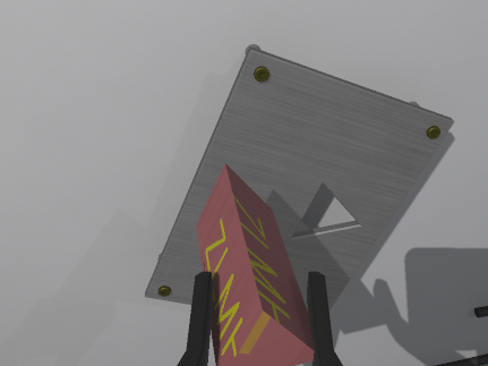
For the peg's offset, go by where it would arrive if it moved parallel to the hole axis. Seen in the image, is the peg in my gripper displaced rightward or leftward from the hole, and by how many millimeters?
Leftward, 25.1 mm
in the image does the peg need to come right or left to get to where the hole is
right
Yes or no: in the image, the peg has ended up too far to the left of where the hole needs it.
Yes
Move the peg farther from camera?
Yes
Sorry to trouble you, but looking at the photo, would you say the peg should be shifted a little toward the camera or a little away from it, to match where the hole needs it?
away
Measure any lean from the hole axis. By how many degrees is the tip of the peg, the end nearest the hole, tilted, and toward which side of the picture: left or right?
2° to the left
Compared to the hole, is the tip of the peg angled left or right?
Left.
